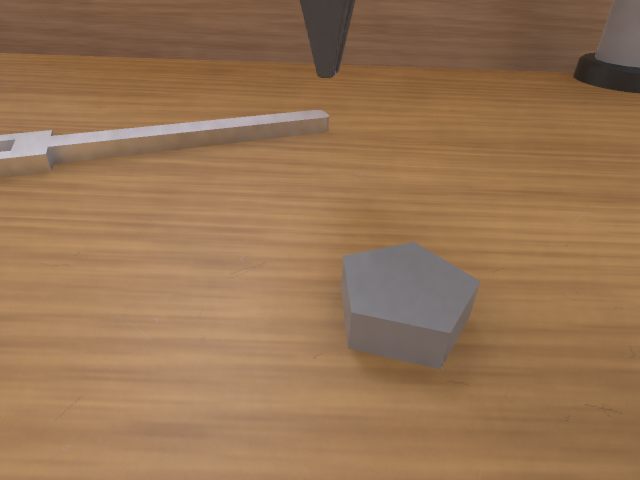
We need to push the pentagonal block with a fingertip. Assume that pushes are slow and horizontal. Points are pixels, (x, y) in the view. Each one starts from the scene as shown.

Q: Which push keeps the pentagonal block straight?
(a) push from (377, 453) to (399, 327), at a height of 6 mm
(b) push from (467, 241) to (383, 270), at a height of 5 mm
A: (a)

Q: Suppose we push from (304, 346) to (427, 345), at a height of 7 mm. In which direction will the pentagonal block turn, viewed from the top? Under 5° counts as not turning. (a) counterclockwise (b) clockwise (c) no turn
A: a

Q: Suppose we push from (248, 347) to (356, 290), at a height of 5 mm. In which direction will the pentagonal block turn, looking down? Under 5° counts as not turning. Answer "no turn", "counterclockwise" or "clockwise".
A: clockwise

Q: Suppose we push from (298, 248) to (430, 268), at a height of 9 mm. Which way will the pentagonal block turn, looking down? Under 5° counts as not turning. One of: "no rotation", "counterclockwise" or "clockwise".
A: clockwise

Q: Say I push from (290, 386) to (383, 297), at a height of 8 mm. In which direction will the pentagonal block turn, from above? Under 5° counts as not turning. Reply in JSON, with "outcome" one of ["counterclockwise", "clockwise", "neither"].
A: {"outcome": "clockwise"}
